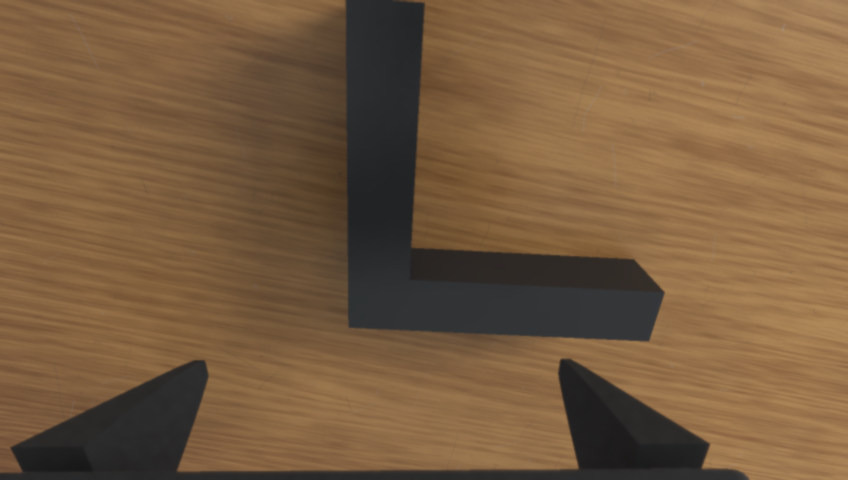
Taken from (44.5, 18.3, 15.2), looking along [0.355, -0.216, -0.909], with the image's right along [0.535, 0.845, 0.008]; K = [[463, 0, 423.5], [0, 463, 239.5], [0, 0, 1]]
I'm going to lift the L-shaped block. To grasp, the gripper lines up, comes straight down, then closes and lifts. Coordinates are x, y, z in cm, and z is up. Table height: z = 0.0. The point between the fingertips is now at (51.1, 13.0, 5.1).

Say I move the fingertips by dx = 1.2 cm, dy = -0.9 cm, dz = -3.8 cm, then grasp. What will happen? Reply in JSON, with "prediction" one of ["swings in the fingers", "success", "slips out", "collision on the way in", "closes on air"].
{"prediction": "collision on the way in"}
